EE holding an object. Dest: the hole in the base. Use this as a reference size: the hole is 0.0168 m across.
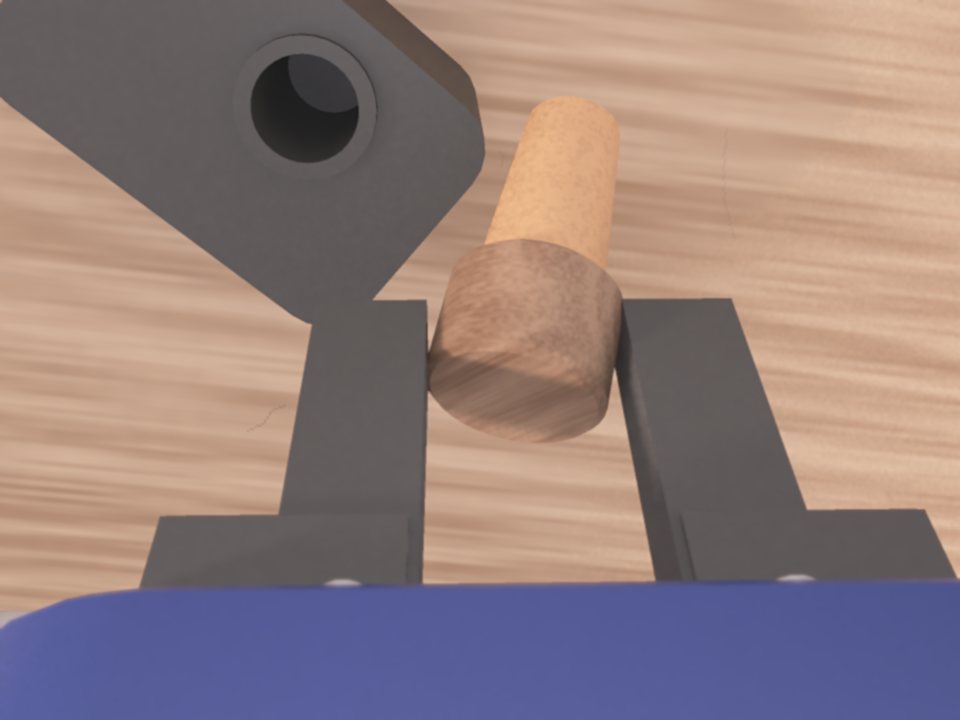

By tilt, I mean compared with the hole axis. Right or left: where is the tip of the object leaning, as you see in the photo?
right
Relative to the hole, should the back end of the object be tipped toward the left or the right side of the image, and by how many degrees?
Toward the right side, 14 degrees
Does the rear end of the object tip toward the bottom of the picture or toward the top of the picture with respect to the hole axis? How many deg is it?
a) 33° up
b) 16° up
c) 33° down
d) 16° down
c
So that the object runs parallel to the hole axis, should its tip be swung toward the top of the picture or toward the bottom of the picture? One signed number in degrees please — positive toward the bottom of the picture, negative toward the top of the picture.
33
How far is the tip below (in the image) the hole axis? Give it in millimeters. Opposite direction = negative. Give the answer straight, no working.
1
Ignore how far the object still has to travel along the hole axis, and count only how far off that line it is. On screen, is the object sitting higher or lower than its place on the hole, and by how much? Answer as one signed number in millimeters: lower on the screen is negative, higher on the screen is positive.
-1 mm
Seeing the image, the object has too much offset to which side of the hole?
The right
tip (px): (573,132)
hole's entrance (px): (304,109)
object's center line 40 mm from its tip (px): (521,361)
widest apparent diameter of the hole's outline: 112 px
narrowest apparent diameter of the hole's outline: 105 px
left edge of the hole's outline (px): (250,109)
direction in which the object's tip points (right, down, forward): [0.21, -0.83, 0.52]
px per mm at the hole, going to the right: 6.5
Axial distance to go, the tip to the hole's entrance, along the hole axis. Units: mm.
Can't tell exactly from nearly end-on: roughly 6 to 24 mm. A side view would help.
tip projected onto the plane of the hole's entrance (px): (562,113)
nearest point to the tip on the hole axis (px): (292,127)
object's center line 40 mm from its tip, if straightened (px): (615,204)
